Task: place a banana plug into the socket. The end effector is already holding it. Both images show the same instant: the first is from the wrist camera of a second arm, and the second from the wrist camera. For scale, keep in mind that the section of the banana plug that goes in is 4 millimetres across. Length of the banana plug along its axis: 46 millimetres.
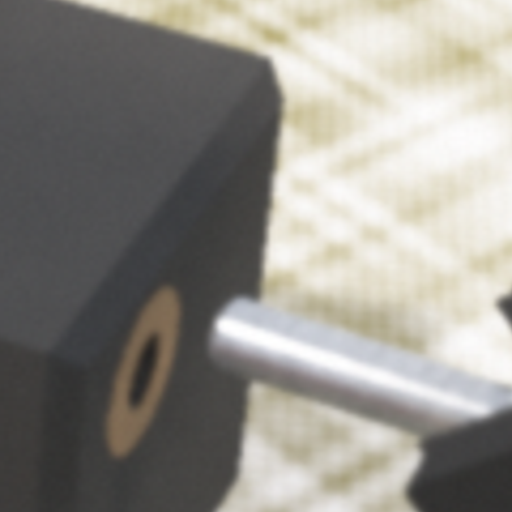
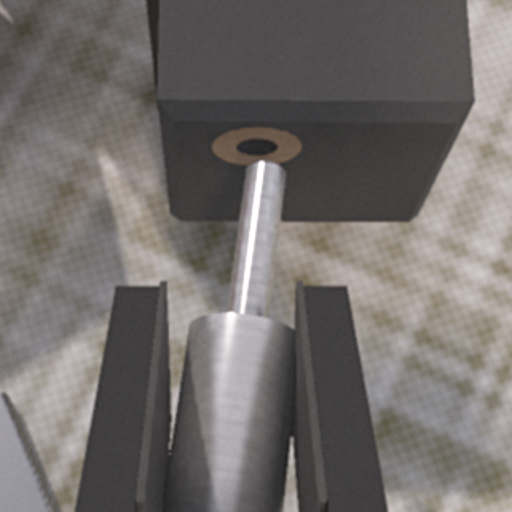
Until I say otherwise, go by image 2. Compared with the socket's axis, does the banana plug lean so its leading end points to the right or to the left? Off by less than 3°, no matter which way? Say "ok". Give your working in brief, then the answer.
Leading end at (266,167)
30 mm back along its center line: (228,459)
If it were straight, that would be at (270,467)
The difference has a component of 41.0 px to the left
At about 10.99 px/mm, that's 41.0 / 10.99 = 3.7 mm
Its tail end leans asin(3.7 / 30) = 7° that way, so its leading end points to the right
=> right

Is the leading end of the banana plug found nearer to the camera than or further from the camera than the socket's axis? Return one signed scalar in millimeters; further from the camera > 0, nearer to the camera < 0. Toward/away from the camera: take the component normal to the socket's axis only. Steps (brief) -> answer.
Image 2: leading end at (266,167), socket at (256,147)
Image 1: leading end at (222,331), socket at (143,371)
Let g be the gap along the axis, d the offset away from image 2's camera, and s the offset to the right in image 2
s ≈ 1.0 mm
In image 2 it looks 2.0 mm out along the axis: 0.91 g + 0.42 d = 2.0
In image 1 it looks -3.3 mm across the axis (down is positive): 0.74 d - 0.67 s = -3.3
Solving: g = 3.8 mm, d = -3.6 mm
=> -3.6

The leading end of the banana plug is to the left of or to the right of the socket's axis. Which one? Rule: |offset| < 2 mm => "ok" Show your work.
Leading end at (266,167), socket at (256,147)
Gap along the axis ≈ 3.9 mm
Pushed straight in, it lands at (266,132)
Its miss has a component of 9.7 px to the right
Scale that way ≈ 9.64 px/mm
Offset = 9.7 / 9.64 = 1.0 mm
=> ok

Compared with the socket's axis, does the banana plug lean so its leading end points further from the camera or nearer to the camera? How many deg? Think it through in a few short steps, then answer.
If it were straight, the banana plug would be seen about 66° from end-on
It's seen about 61° from end-on
Its tail end leans 66 - 61 = 5° nearer to the camera, so its leading end points further from the camera
=> 5° further
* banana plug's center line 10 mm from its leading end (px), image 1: (392,387)
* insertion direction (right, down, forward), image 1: [-0.93, -0.26, 0.27]
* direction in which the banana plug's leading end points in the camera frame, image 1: [-0.87, -0.25, 0.42]
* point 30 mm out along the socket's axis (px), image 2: (259,432)
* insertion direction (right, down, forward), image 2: [0.00, -0.95, 0.32]
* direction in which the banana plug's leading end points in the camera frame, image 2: [0.13, -0.91, 0.40]
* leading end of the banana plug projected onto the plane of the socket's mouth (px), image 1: (154,310)
